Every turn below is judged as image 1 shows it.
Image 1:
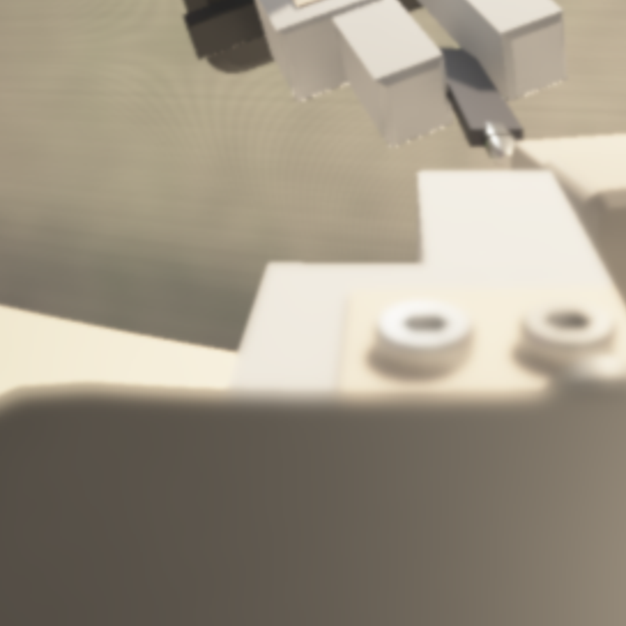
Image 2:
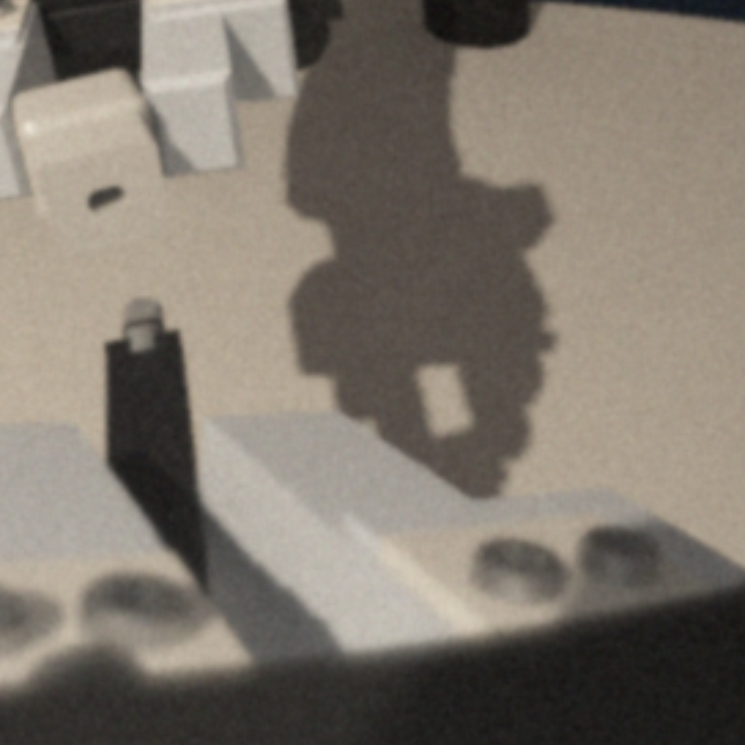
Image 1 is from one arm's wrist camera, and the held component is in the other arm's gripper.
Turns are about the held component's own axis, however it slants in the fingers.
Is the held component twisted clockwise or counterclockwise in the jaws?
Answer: clockwise
